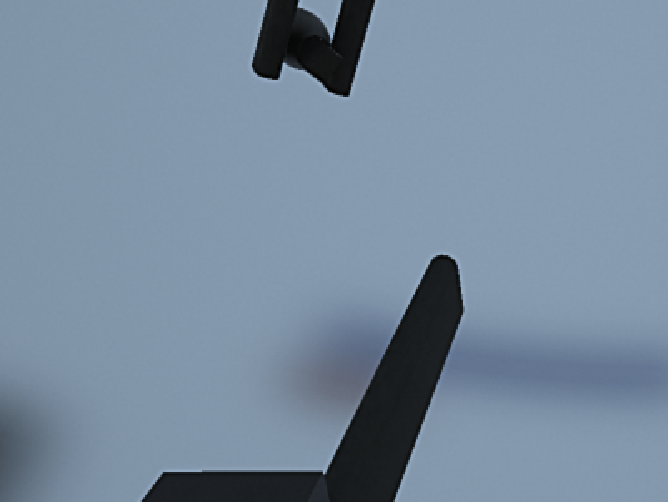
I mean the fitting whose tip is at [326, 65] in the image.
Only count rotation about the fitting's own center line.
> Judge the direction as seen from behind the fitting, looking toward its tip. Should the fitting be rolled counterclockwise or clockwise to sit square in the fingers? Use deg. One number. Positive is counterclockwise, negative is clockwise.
-24.1

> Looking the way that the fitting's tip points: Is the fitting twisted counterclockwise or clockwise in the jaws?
Counterclockwise

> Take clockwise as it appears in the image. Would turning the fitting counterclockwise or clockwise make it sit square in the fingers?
Counterclockwise

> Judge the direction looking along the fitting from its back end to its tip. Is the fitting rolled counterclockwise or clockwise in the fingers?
Counterclockwise
